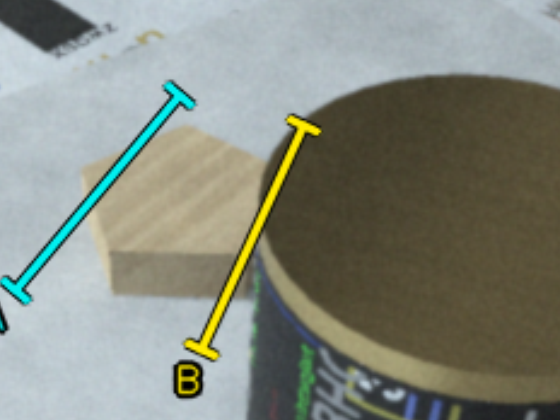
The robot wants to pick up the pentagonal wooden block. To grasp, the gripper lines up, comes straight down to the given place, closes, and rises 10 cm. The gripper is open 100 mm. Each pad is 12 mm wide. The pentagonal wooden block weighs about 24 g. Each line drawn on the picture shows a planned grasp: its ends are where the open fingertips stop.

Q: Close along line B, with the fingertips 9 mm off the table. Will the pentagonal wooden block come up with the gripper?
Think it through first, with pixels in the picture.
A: Open fingertips: [201, 349] and [303, 125]
Way in: clear.
The fingers overlap it by 8 mm from their tips.
Width at the pads: 42 mm
Once gripped, the pads press on it about 20° from head-on.
Weight: about 24 g
Center of mass: [182, 213], 23 mm horizontally from the middle of where it's gripped
The pads can hold that.
Answer: Yes
